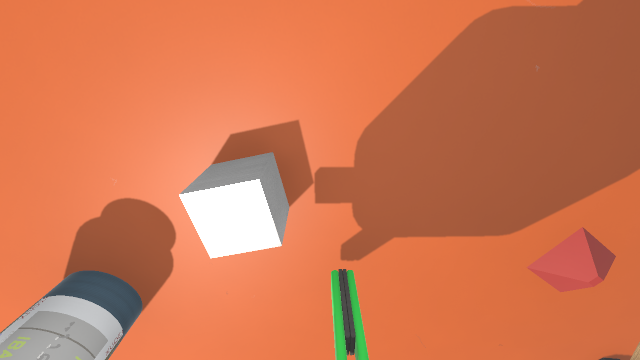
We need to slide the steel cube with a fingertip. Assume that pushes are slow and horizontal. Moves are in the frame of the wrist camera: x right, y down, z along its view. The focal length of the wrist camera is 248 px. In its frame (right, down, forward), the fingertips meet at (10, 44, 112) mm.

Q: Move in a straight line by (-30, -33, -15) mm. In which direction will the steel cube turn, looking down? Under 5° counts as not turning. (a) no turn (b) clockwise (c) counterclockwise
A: c
